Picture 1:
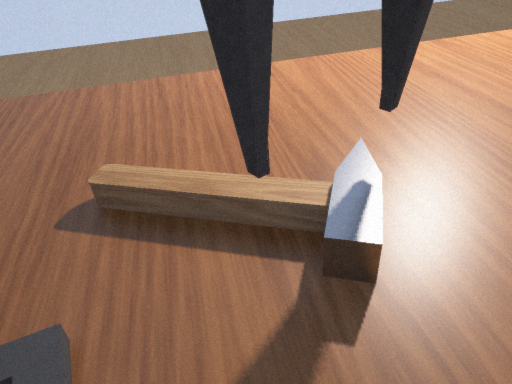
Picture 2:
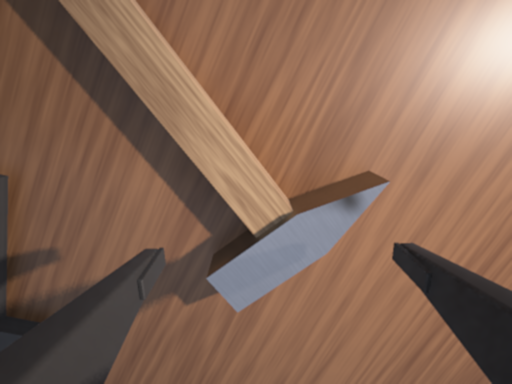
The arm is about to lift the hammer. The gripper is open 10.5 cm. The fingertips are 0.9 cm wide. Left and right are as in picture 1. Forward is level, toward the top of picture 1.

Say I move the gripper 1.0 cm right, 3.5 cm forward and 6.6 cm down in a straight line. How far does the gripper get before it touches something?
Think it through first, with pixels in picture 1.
Path of the gripper's tip: (331, 137) to (332, 192)
Height above the table: 6.4 cm to -0.2 cm
After 5.3 cm, a finger hits the hammer at (272, 200).
Answer: About 5.3 cm
